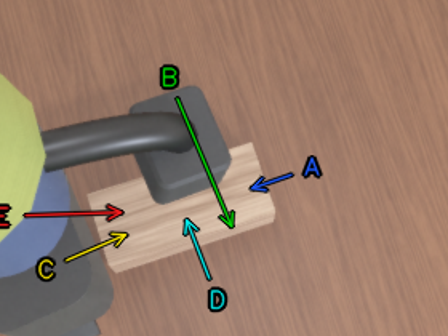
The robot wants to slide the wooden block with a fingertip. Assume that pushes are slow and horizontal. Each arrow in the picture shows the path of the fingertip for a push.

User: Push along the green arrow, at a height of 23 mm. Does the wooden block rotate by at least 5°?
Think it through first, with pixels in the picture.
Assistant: The push goes from (177, 98) to (231, 226).
In the picture, it goes mostly down.
The center of mass is at (182, 208).
The push's line passes right of the center of mass.
Pushing down, right of the center of mass, turns it clockwise.
Answer: Yes.
